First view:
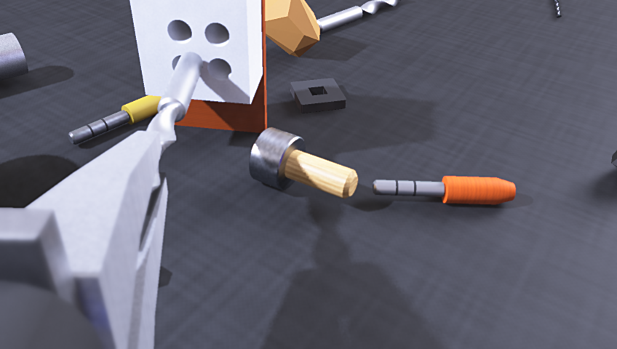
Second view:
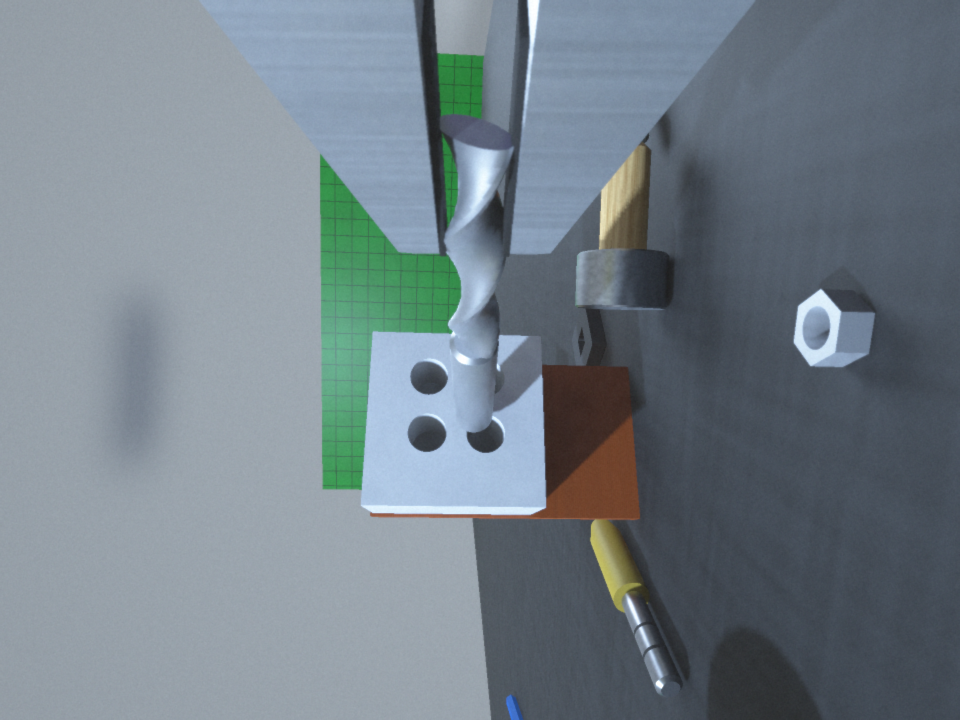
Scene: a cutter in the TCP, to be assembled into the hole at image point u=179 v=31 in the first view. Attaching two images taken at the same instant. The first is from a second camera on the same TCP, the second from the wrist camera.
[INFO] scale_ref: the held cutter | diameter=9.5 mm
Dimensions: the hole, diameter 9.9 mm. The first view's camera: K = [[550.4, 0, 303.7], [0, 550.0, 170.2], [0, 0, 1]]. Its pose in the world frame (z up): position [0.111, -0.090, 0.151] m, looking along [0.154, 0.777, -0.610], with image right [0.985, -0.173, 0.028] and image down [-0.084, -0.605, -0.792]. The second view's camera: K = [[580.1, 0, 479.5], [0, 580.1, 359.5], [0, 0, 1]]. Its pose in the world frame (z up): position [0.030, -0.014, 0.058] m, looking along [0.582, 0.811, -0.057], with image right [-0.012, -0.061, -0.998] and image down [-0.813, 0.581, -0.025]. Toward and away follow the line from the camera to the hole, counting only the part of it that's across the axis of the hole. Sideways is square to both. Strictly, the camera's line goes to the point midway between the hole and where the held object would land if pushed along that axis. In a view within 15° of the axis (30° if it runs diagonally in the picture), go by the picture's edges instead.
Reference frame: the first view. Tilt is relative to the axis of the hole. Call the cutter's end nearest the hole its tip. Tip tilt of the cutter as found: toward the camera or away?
As found, the tip is tilted 6° away from the camera.
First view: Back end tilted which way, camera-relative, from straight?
Toward the camera.
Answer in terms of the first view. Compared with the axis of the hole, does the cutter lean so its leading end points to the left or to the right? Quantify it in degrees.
Left, 4 deg
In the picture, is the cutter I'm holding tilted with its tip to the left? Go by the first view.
Yes
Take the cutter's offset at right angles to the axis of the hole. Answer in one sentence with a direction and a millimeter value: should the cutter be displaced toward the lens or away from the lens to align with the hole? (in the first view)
It should be displaced 7.0 mm toward the lens.
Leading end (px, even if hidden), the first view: (191, 62)
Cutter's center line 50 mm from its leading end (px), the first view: (165, 124)
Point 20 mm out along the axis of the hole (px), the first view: (162, 54)
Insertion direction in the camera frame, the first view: [0.12, -0.60, 0.79]
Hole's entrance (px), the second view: (427, 432)
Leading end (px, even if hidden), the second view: (473, 415)
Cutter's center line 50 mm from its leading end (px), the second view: (474, 318)
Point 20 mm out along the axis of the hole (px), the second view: (425, 414)
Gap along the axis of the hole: 1.8 mm
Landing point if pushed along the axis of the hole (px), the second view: (473, 417)
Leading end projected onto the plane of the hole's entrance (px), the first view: (193, 60)
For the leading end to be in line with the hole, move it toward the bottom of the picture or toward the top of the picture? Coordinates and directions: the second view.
Down
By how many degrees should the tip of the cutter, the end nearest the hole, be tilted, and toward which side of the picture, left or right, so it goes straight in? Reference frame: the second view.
3° to the left
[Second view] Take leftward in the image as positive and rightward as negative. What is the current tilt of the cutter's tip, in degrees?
-3°
